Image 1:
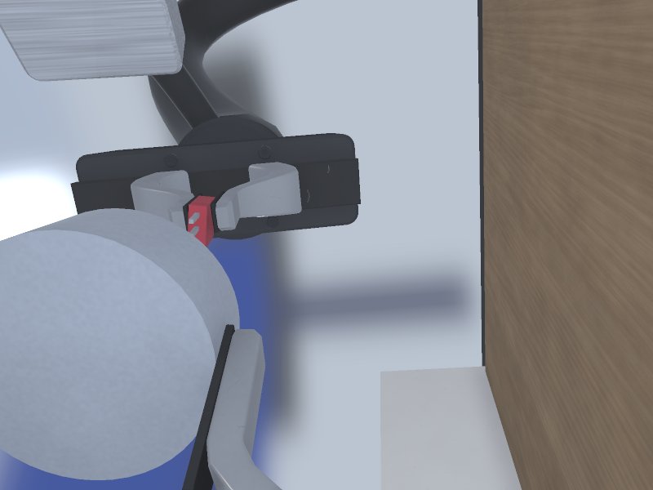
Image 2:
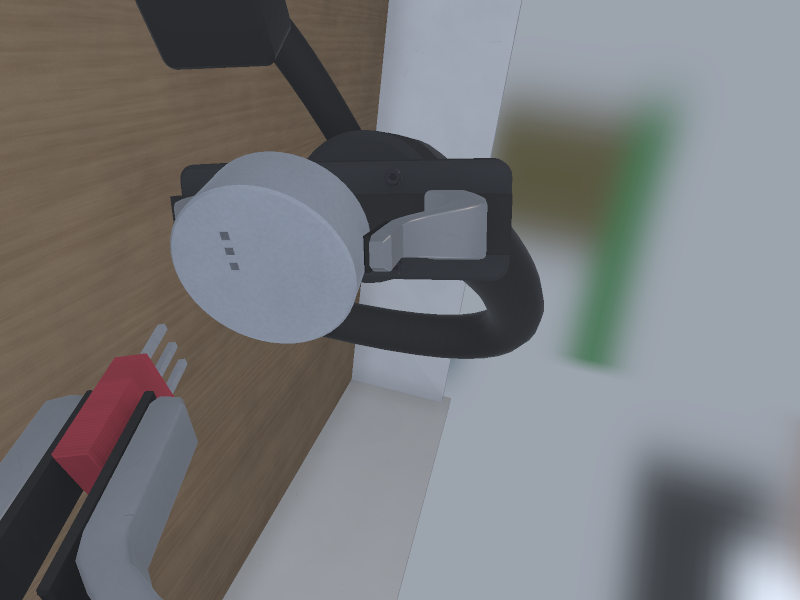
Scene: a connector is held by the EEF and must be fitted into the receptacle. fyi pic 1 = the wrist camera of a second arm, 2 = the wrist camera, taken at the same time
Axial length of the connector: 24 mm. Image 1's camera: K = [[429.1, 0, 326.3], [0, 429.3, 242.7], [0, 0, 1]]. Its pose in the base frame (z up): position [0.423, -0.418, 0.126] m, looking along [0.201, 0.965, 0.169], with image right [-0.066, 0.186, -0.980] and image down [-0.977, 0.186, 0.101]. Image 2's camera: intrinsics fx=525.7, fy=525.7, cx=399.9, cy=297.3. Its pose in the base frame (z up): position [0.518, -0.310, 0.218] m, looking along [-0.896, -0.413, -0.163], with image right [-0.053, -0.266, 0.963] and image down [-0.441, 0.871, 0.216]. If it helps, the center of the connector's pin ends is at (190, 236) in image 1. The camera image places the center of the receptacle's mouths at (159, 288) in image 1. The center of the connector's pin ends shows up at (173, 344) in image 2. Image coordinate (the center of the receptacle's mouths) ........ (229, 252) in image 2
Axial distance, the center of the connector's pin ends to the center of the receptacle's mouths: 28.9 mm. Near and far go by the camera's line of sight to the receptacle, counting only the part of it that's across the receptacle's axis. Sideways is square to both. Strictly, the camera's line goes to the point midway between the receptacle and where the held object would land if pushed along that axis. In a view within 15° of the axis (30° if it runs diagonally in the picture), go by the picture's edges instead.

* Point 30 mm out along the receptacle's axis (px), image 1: (208, 243)
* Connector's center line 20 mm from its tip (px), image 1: (204, 218)
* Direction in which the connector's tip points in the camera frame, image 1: [0.11, 0.26, -0.96]
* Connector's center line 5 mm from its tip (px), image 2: (160, 368)
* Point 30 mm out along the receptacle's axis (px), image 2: (151, 358)
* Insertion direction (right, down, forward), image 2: [0.14, -0.60, 0.78]
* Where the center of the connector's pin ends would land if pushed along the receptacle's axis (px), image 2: (244, 243)
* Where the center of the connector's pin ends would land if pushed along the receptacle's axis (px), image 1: (136, 277)
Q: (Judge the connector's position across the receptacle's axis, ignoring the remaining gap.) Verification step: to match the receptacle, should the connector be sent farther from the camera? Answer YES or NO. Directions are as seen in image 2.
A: YES
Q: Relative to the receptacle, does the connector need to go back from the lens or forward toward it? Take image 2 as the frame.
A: Back from the lens, 4.1 mm.
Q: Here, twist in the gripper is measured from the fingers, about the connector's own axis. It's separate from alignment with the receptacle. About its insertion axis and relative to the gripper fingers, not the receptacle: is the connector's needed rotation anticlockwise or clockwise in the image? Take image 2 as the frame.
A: clockwise
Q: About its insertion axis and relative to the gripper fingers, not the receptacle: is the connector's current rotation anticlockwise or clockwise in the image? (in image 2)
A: anticlockwise
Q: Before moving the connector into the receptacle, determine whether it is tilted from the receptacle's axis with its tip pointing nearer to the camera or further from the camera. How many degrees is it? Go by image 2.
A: Further, 5°
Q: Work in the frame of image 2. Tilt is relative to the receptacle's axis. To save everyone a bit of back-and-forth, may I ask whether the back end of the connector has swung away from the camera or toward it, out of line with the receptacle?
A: Toward
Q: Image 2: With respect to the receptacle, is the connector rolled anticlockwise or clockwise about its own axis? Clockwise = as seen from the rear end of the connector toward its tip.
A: Anticlockwise
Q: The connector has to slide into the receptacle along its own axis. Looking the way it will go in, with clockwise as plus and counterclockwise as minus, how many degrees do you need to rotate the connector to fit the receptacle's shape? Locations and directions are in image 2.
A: +6°
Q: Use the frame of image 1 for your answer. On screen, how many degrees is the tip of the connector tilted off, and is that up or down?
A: 5°, down
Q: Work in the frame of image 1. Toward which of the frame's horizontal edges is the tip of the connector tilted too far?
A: Toward the bottom edge
